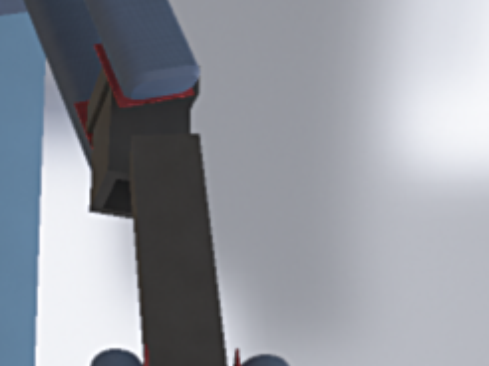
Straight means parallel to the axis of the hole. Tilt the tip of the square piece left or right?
Right
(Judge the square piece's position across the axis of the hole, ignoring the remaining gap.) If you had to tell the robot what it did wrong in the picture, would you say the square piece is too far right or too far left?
I'd say it's too far right.
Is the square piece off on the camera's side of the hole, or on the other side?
the camera's side
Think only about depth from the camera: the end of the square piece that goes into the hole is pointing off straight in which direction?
Away from the camera
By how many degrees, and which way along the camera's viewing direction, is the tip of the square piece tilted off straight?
4° away from the camera
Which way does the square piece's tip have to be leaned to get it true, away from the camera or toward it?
Toward
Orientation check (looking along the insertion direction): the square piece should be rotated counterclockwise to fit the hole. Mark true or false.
False
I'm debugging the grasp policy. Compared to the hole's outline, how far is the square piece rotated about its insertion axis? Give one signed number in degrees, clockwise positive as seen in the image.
-14°
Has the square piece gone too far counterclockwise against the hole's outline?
Yes
